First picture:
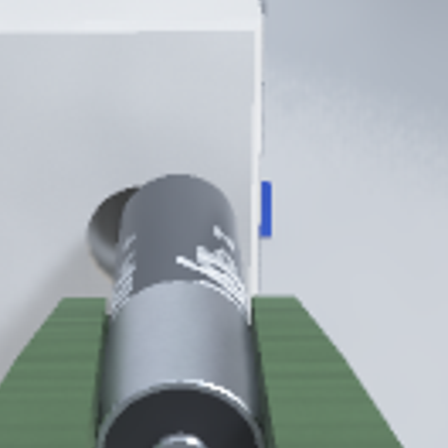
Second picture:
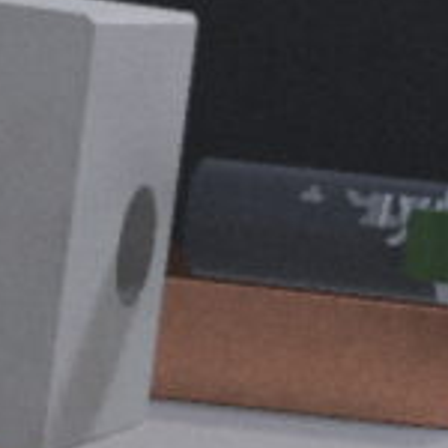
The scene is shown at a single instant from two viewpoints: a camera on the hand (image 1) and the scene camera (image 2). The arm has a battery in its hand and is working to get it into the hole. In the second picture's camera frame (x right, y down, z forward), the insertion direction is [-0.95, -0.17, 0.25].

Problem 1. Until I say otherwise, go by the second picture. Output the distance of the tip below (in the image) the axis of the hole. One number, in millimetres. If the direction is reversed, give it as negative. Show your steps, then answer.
Tip at (199, 216), hole at (136, 246)
Gap along the axis ≈ 7.9 mm
Pushed straight in, it lands at (151, 208)
Its miss has a component of 39.8 px toward the top of the picture
Scale that way ≈ 6.4 px/mm
Offset = 39.8 / 6.4 = 6.2 mm
So: -6.2

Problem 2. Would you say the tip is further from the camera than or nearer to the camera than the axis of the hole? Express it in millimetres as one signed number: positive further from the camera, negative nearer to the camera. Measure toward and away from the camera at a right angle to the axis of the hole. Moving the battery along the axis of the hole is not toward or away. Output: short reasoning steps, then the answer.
The second picture: tip at (199, 216), hole at (136, 246)
The first picture: tip at (178, 229), hole at (144, 241)
Let g be the gap along the axis, d the offset away from the second picture's camera, and s the offset downward in the second picture
s ≈ -6.2 mm
In the second picture it looks 8.9 mm out along the axis: 0.96 g + 0.29 d = 8.9
In the first picture it looks 5.1 mm across the axis (right is positive): 1.0 d - 0.02 s = 5.1
Solving: g = 7.8 mm, d = 5.0 mm
So: 5.0

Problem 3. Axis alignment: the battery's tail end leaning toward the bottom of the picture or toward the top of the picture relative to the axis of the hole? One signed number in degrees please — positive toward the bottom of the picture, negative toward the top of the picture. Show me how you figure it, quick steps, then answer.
Tip at (199, 216)
30 mm back along its center line: (385, 237)
If it were straight, that would be at (384, 245)
The difference has a component of 8.5 px toward the top of the picture
At about 6.49 px/mm, that's 8.5 / 6.49 = 1.3 mm
Its tail end leans asin(1.3 / 30) = 2° that way, so its tip points toward the bottom of the picture
So: -2
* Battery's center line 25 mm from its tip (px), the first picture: (178, 296)
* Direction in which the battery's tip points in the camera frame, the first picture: [0.02, -0.39, 0.92]
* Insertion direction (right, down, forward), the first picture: [0.02, -0.43, 0.90]
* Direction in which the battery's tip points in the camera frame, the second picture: [-0.96, -0.12, 0.26]
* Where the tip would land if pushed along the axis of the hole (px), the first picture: (178, 209)
